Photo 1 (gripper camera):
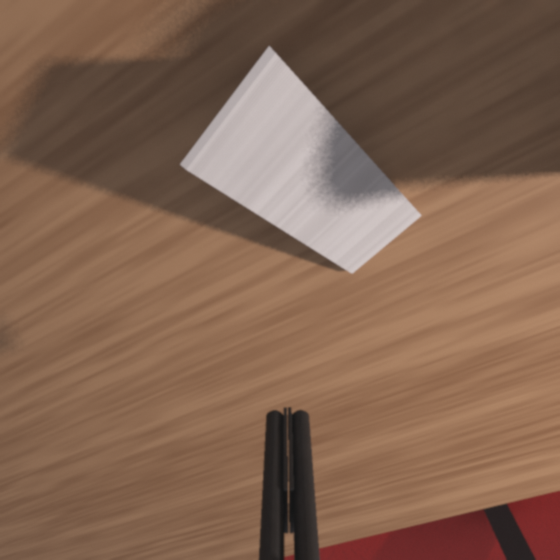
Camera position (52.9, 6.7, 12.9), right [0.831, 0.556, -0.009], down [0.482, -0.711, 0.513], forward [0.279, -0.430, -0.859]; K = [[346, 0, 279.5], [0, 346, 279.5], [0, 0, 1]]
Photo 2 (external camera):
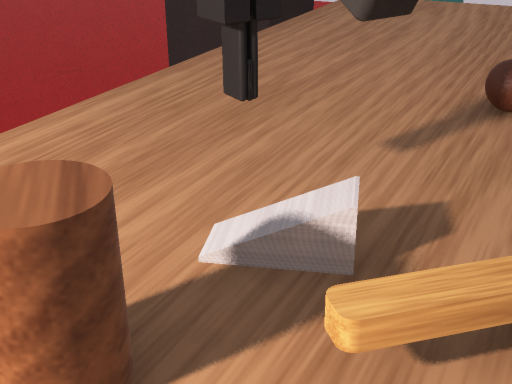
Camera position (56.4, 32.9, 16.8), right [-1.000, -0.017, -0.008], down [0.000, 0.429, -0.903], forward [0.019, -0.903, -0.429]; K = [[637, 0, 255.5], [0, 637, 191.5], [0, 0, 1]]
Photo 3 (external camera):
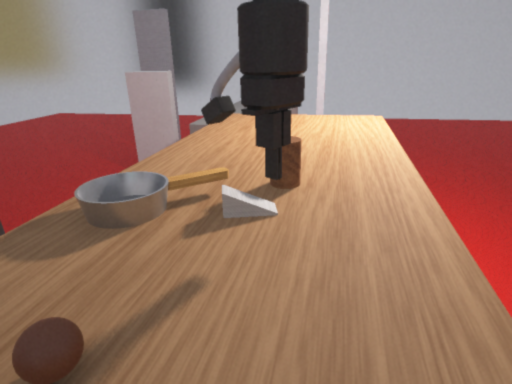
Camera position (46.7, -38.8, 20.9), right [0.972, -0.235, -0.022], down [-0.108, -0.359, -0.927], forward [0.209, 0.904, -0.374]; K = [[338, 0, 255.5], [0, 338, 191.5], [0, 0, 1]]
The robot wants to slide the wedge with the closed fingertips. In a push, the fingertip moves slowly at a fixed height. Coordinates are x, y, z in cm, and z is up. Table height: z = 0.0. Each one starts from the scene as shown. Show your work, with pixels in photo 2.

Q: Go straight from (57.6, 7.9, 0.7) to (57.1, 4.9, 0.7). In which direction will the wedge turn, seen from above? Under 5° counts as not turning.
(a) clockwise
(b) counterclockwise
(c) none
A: Center of mass: (300, 230)
Path: (241, 273) to (252, 241)
Looking along the push, its line passes 2.4 cm left of the center of mass.
Pushing on the left turns it clockwise.
Answer: a

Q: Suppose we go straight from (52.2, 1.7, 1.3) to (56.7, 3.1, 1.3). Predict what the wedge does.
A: Center of mass: (300, 230)
Path: (344, 202) to (262, 214)
Looking along the push, its line passes 2.2 cm right of the center of mass.
Pushing on the right turns it counterclockwise.
Answer: It slides, and turns counterclockwise by about 15° (seen from above).

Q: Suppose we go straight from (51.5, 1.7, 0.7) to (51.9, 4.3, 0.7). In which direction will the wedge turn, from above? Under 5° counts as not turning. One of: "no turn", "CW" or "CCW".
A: Center of mass: (300, 230)
Path: (357, 212) to (355, 236)
Looking along the push, its line passes 2.7 cm left of the center of mass.
Pushing on the left turns it clockwise.
Answer: CW

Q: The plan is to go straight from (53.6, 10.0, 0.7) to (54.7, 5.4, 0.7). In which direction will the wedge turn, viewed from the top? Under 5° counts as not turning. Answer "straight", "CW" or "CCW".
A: Center of mass: (300, 230)
Path: (332, 299) to (301, 246)
Looking along the push, its line passes 0.1 cm left of the center of mass.
That leaves almost no lever to turn it.
Answer: straight

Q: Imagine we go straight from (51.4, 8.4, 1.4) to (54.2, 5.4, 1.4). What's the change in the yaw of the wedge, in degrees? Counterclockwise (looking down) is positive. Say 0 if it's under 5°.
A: Center of mass: (300, 230)
Path: (377, 267) to (312, 234)
The line of the push goes through the center of mass.
The fingertip meets that side 47° from head-on, so it slides along it, and the force ends up right of the center of mass.
That turns it counterclockwise.
Answer: 8
